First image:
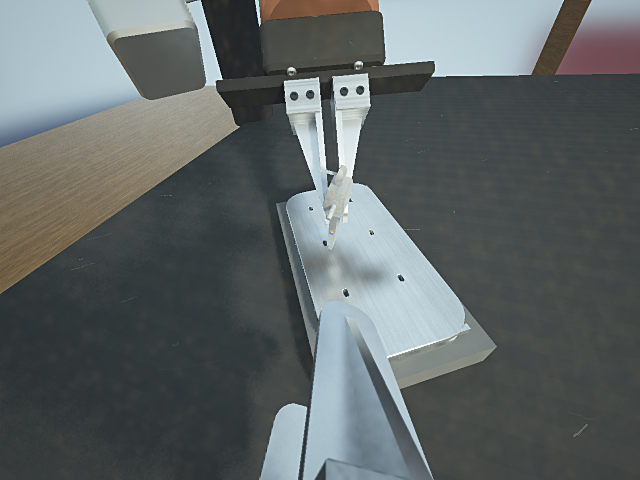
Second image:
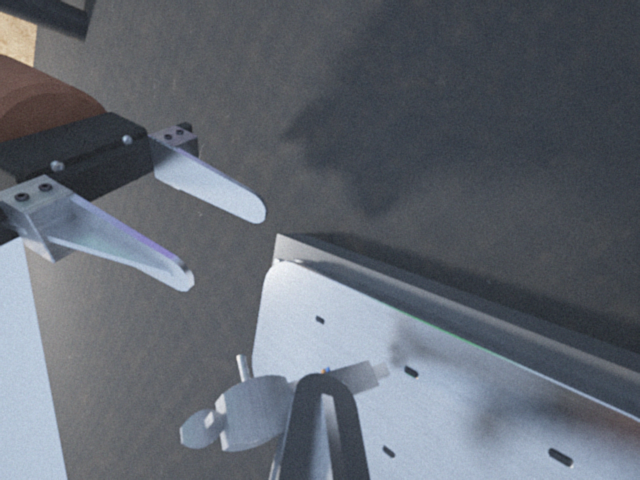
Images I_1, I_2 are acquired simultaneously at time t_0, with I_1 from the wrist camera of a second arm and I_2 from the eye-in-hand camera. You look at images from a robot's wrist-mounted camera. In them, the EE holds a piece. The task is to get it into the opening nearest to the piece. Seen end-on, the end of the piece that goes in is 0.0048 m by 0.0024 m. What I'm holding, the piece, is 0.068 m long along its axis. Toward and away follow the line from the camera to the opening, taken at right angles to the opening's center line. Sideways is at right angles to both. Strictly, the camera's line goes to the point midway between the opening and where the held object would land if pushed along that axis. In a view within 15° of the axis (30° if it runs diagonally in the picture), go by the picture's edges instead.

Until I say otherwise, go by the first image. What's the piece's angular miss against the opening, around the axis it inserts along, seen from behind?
35 degrees clockwise

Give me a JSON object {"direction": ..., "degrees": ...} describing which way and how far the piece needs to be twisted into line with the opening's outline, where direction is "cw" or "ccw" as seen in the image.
{"direction": "ccw", "degrees": 35}

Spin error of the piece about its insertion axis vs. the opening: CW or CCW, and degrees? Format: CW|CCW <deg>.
CW 35

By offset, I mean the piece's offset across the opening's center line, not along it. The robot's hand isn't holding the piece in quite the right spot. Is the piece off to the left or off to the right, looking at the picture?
It's off to the right.

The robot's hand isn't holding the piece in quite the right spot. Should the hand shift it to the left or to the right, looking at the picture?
It should shift it to the left.

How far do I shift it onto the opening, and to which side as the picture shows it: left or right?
3.9 mm to the left

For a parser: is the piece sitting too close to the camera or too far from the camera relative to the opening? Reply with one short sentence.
It is too close to the camera.

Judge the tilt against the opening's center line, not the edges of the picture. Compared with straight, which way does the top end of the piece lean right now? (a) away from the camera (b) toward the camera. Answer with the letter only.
b

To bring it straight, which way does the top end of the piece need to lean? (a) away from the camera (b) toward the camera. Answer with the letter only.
a

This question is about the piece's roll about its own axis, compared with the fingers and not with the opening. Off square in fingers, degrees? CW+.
+23°

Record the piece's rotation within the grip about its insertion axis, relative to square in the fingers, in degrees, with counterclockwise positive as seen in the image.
-23°

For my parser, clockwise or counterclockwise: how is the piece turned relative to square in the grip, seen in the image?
clockwise

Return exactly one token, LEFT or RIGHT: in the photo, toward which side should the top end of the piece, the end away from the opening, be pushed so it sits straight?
LEFT

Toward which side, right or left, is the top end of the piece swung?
right
